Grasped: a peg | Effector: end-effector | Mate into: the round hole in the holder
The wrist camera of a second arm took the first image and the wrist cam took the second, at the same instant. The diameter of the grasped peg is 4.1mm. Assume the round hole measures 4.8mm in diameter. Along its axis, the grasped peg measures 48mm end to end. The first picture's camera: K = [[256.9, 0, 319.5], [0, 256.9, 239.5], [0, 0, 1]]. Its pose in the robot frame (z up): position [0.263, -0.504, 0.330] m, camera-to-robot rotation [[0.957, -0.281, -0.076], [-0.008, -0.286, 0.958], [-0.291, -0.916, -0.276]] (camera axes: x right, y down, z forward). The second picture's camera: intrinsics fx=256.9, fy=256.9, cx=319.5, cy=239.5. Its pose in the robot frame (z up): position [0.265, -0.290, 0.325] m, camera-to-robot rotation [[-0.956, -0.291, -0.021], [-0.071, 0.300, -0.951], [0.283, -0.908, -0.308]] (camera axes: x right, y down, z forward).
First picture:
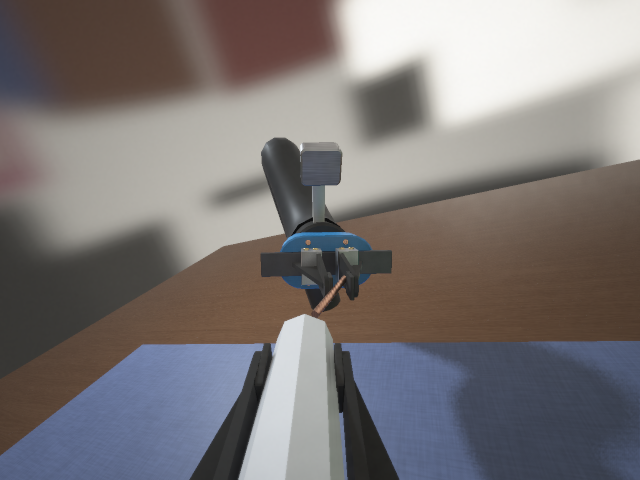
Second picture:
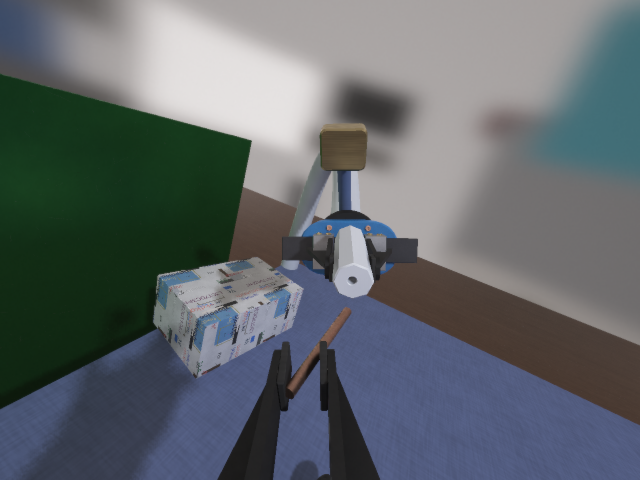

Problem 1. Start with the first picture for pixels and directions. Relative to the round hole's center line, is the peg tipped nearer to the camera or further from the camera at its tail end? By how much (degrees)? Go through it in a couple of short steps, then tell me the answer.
Tip at [314, 314]
30 mm back along its center line: [335, 289]
If it were straight, that would be at [315, 290]
The difference has a component of 3.4 px nearer to the camera
At about 1.56 px/mm, that's 3.4 / 1.56 = 2.2 mm
Its tail end leans asin(2.2 / 30) = 4° that way, so its tip points further from the camera
Final answer: 4° nearer
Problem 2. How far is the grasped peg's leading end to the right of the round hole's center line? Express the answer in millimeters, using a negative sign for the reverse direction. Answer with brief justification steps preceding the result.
Tip at [314, 314], round hole at [306, 336]
Gap along the axis ≈ 22.6 mm
Pushed straight in, it lands at [313, 342]
Its miss has a component of 7.5 px to the right
Scale that way ≈ 2.46 px/mm
Offset = 7.5 / 2.46 = 3.0 mm
Final answer: 3.0
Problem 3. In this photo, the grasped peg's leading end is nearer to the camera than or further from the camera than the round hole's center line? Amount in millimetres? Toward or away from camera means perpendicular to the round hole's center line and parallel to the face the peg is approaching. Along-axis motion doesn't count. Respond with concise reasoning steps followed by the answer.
The first picture: tip at [314, 314], round hole at [306, 336]
The second picture: tip at [347, 311], round hole at [352, 280]
Let g be the gap along the axis, d the offset away from the first picture's camera, and s the offset to the right in the first picture
s ≈ 3.0 mm
In the first picture it looks 10.4 mm out along the axis: 0.54 g - 0.84 d + 0.02 s = 10.4
In the second picture it looks 13.5 mm out along the axis: 0.52 g + 0.86 d - 0.02 s = 13.5
Solving: g = 22.5 mm, d = 2.2 mm
Final answer: 2.2 mm further
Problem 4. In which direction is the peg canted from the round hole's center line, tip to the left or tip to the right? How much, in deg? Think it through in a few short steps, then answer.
Tip at [314, 314]
30 mm back along its center line: [335, 289]
If it were straight, that would be at [315, 290]
The difference has a component of 19.4 px to the right
At about 1.66 px/mm, that's 19.4 / 1.66 = 11.7 mm
Its tail end leans asin(11.7 / 30) = 23° that way, so its tip points to the left
Final answer: 23° left
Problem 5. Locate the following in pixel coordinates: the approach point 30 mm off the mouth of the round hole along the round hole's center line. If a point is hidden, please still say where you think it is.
[309, 303]
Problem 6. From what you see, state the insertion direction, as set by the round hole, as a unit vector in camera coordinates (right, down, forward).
[0.00, 0.21, -0.98]
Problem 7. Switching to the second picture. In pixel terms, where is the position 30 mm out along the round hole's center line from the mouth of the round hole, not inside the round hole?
[354, 317]
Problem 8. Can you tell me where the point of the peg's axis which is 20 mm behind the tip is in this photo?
[328, 337]
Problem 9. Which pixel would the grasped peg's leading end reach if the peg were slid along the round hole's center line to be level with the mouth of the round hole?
[346, 284]
